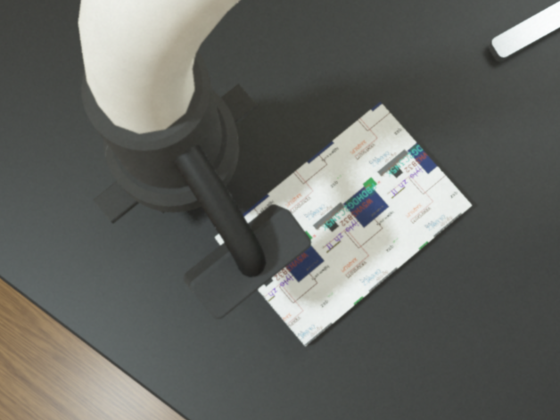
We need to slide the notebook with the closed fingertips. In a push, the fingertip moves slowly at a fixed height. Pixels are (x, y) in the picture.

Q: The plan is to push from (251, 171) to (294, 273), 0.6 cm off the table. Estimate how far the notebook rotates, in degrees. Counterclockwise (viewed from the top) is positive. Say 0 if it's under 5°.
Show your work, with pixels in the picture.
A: In the picture, it goes mostly down.
The center of mass is at (343, 222).
The push's line passes left of the center of mass.
Pushing down, left of the center of mass, turns it counterclockwise.
Answer: 34
